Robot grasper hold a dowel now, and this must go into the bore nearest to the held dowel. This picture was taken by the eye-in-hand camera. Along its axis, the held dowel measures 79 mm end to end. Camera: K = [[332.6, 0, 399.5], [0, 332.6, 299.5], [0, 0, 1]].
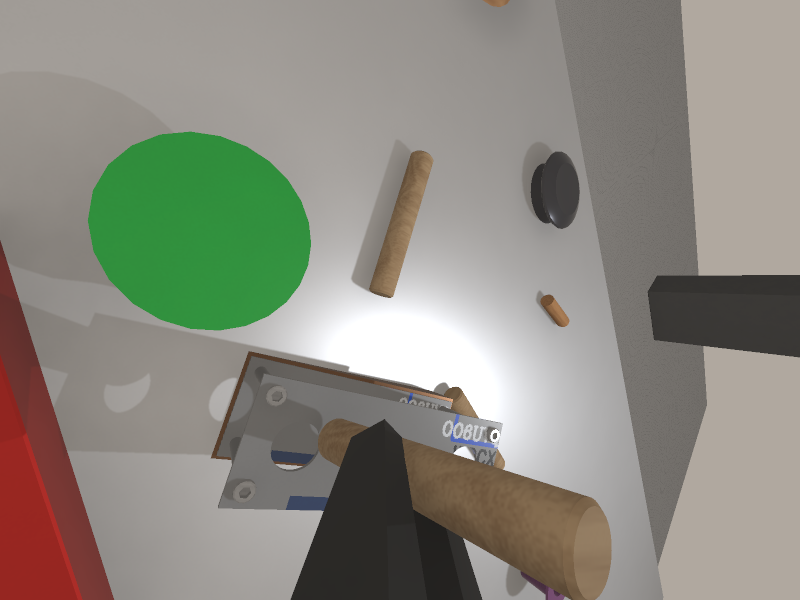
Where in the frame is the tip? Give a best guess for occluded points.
(335, 438)
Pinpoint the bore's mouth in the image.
(296, 446)
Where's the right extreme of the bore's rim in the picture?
(320, 441)
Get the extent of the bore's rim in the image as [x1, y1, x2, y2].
[270, 421, 320, 471]
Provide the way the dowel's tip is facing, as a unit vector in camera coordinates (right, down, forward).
[-0.60, 0.14, 0.79]
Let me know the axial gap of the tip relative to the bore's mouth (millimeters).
6.1
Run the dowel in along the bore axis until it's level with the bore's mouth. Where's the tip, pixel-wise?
(329, 432)
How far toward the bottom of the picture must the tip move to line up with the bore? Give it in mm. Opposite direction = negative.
2.4
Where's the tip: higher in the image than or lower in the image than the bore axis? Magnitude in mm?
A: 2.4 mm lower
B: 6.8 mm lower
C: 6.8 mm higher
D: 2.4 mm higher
D
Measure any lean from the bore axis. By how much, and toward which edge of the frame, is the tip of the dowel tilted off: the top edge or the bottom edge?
8° toward the bottom edge
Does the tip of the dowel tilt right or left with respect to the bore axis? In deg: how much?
8° left
